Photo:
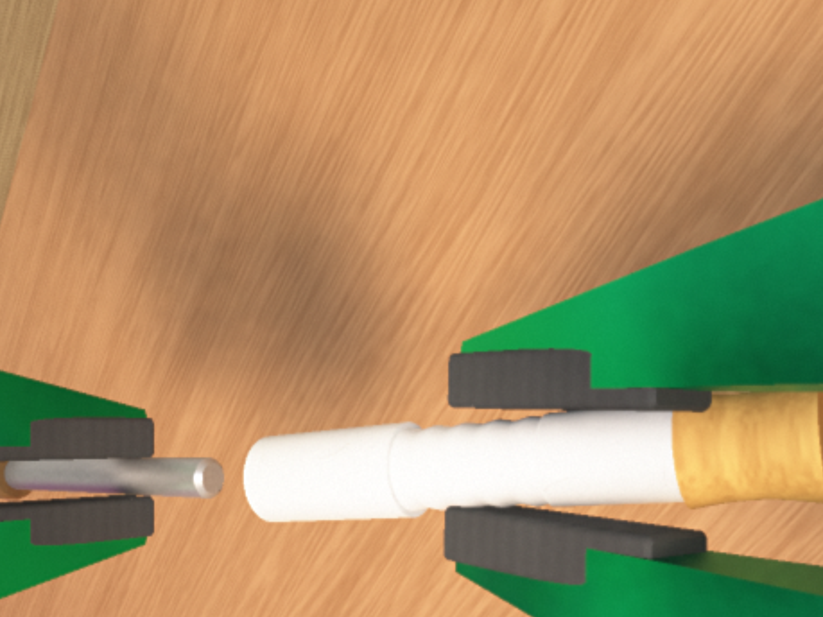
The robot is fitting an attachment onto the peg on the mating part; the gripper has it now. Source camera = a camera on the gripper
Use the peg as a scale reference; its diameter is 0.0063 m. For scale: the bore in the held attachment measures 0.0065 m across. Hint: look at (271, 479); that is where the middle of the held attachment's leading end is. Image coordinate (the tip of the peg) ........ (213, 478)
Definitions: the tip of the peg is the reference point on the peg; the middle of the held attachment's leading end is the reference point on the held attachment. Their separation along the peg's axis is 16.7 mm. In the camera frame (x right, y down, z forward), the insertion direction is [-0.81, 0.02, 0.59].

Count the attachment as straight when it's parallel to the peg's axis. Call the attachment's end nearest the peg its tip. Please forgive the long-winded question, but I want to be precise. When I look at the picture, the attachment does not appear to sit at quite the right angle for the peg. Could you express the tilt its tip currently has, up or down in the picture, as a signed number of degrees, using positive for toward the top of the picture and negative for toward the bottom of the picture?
-4°
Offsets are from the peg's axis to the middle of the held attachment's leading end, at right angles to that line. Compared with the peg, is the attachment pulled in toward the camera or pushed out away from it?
Pulled in
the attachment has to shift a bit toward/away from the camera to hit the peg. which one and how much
away, 5.1 mm
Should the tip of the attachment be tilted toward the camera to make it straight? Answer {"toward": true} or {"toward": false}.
{"toward": false}
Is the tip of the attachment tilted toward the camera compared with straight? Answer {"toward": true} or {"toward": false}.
{"toward": true}
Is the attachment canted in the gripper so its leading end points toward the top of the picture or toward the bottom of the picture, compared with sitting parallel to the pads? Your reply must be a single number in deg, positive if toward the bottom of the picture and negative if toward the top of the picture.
7
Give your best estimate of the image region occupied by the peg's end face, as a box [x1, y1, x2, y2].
[201, 463, 224, 493]
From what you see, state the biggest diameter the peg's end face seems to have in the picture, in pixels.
31 px
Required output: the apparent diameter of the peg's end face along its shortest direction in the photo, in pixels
22 px
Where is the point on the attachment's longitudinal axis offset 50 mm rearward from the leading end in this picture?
(628, 454)
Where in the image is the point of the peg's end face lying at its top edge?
(213, 462)
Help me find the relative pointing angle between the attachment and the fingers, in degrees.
21 degrees
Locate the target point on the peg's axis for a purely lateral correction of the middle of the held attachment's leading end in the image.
(295, 480)
